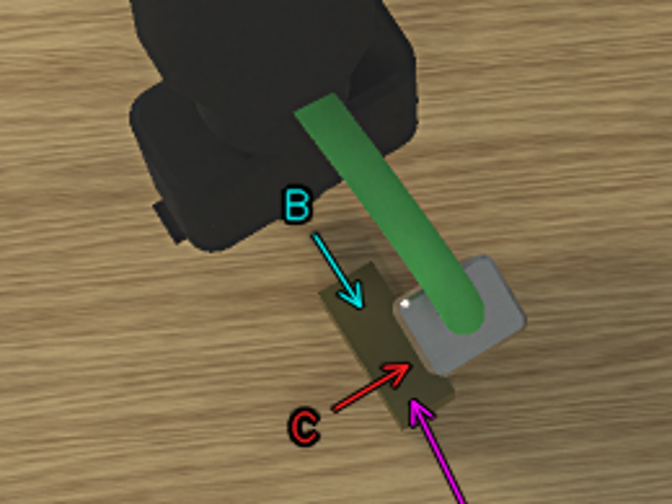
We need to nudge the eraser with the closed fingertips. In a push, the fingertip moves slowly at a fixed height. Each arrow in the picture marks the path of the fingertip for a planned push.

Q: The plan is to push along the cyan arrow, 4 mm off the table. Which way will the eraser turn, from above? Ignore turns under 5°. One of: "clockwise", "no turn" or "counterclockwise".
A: no turn
